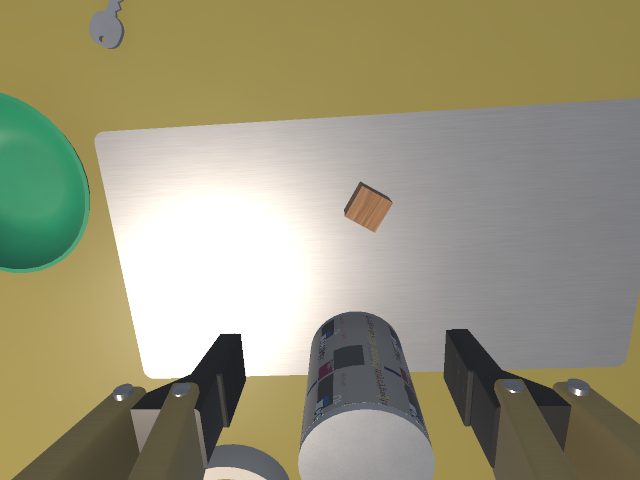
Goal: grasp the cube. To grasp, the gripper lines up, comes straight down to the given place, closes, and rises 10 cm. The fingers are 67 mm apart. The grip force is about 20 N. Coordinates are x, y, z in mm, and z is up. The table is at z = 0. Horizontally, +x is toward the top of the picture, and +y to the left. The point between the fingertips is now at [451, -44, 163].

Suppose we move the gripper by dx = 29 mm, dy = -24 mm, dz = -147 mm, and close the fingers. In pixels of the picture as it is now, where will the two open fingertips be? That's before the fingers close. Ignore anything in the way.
[325, 197] and [423, 193]

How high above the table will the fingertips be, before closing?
16 mm

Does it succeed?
Yes
